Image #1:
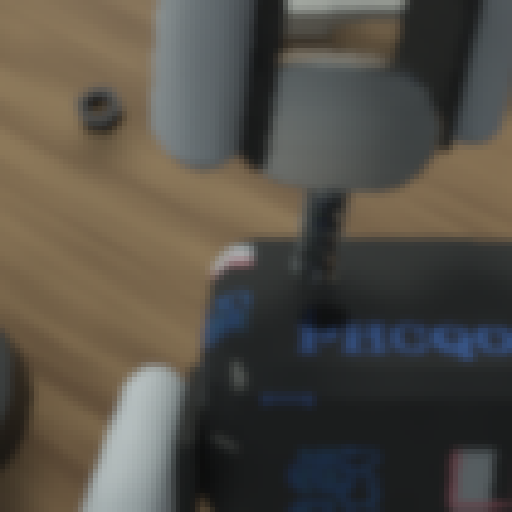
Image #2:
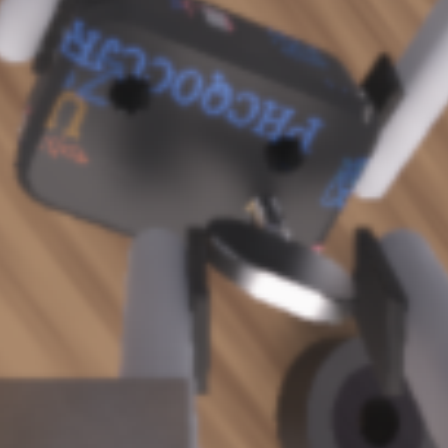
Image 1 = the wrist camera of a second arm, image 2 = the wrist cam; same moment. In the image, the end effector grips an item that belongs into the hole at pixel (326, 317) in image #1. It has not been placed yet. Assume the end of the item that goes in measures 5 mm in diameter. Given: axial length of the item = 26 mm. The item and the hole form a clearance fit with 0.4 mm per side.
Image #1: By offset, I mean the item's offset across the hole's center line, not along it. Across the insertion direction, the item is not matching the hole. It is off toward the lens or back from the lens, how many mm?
Back from the lens, 8.9 mm.
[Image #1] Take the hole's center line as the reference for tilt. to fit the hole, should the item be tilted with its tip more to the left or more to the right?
right
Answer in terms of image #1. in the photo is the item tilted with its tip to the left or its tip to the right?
left
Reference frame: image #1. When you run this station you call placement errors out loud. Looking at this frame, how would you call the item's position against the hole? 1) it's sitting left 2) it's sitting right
1
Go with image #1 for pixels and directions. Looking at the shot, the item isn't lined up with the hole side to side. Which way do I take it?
Right
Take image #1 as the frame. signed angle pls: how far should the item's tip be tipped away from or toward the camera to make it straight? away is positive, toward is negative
-5°
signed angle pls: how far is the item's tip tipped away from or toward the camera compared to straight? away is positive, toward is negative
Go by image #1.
+5°
